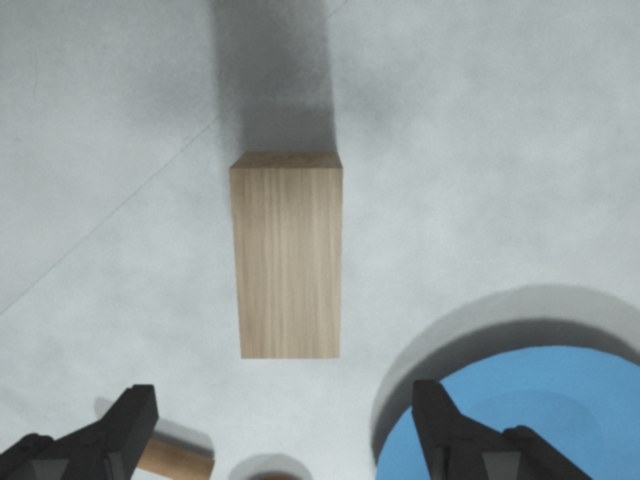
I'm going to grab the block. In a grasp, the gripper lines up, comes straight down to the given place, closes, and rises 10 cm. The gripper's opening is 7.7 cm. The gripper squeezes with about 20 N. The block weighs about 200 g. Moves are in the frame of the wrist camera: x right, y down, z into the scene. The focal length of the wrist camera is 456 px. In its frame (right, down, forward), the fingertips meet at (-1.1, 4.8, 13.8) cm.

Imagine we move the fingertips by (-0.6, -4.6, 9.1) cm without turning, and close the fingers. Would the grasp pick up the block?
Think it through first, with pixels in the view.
Open fingertips: (209, 245) and (362, 243)
Their height above the table: 6.2 cm
Way in: clear.
Between the pads: nothing. They close 0.4 cm short of it.
Answer: No.

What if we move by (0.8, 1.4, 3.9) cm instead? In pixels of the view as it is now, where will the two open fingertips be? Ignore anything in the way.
(213, 401) and (412, 398)

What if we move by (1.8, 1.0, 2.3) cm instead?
(232, 408) and (450, 404)

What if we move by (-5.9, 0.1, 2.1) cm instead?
(9, 381) and (231, 378)
